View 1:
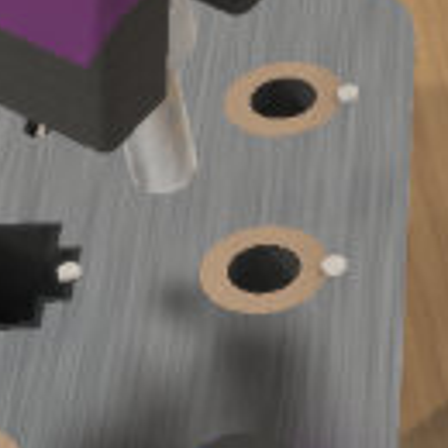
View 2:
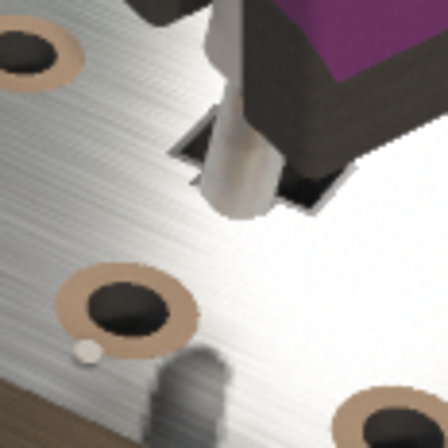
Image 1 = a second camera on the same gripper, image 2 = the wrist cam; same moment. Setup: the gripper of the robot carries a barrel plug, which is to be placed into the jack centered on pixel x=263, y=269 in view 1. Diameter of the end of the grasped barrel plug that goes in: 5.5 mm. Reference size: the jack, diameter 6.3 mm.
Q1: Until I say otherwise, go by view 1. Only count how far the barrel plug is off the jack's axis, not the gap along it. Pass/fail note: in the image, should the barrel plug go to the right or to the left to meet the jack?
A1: To the right

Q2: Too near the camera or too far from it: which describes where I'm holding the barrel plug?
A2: Too far from it.

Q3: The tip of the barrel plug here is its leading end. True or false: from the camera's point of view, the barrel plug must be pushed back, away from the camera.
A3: False

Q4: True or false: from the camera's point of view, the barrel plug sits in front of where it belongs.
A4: False

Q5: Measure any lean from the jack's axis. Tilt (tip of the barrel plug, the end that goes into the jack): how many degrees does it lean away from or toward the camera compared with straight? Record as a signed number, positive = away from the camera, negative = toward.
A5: -6°

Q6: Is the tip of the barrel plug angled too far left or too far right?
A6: Too far right
